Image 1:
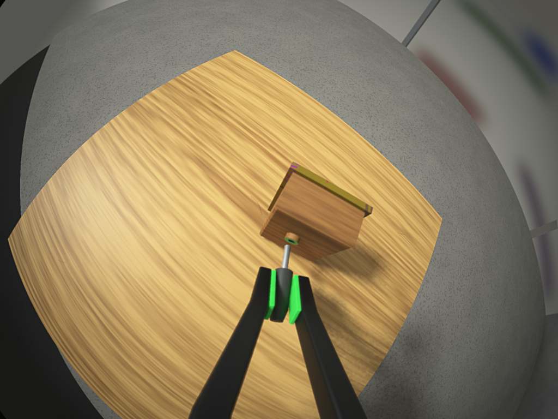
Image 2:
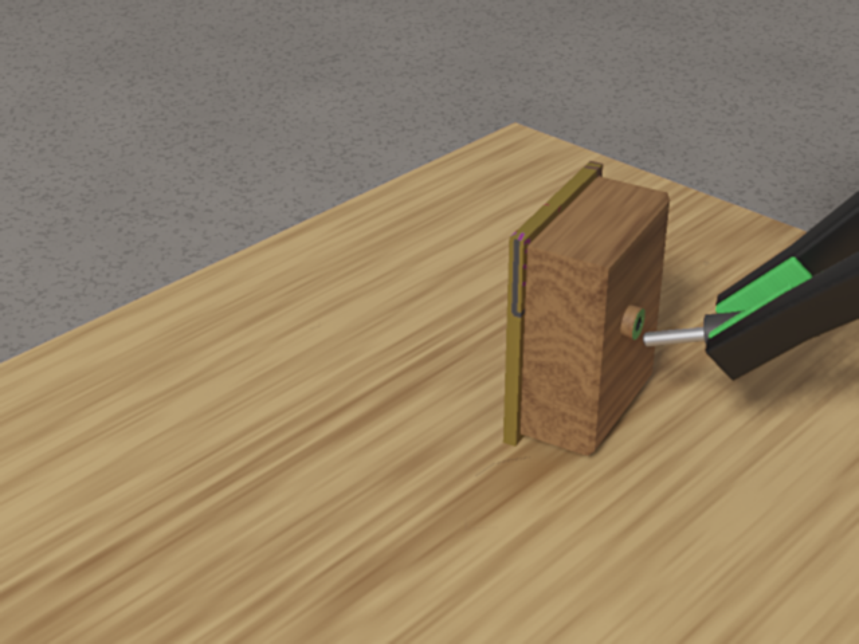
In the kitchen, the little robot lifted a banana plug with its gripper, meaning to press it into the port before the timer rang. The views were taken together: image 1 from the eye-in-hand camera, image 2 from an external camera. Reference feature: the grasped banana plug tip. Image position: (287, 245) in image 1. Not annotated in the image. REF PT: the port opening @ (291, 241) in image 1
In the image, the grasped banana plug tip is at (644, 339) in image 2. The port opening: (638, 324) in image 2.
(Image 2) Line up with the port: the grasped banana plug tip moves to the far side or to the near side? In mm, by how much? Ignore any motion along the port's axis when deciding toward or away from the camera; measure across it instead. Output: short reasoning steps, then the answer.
Image 2: tip at (644, 339), port at (638, 324)
Image 1: tip at (287, 245), port at (291, 241)
Let g be the gap along the axis, d the offset away from image 2's camera, and s the offset downward in image 2
s ≈ 3.8 mm
In image 2 it looks 2.9 mm out along the axis: 0.96 g + 0.28 d = 2.9
In image 1 it looks -0.8 mm across the axis (right is positive): 0.72 d - 0.69 s = -0.8
Solving: g = 2.3 mm, d = 2.5 mm
Answer: near side, 2.5 mm
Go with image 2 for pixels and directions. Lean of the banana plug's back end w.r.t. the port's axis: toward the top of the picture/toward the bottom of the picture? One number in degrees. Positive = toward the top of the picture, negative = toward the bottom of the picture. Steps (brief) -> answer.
Tip at (644, 339)
10 mm back along its center line: (679, 336)
If it were straight, that would be at (678, 349)
The difference has a component of 12.8 px toward the top of the picture
At about 3.57 px/mm, that's 12.8 / 3.57 = 3.6 mm
Its back end leans asin(3.6 / 10) = 21° that way, so its tip points toward the bottom of the picture
Answer: 21
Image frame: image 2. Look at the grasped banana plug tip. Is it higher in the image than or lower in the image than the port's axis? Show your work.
Tip at (644, 339), port at (638, 324)
Gap along the axis ≈ 2.3 mm
Pushed straight in, it lands at (637, 337)
Its miss has a component of 13.5 px toward the bottom of the picture
Scale that way ≈ 3.53 px/mm
Offset = 13.5 / 3.53 = 3.8 mm
Answer: lower
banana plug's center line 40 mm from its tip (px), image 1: (278, 307)
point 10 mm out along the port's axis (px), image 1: (284, 255)
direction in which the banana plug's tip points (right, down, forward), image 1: [0.14, -0.76, 0.64]
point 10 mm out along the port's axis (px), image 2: (672, 333)
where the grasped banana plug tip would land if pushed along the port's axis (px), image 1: (289, 242)
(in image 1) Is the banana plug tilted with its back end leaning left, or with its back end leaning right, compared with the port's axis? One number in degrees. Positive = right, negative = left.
14
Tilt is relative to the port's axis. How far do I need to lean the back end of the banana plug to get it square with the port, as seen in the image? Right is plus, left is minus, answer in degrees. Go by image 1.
-14°
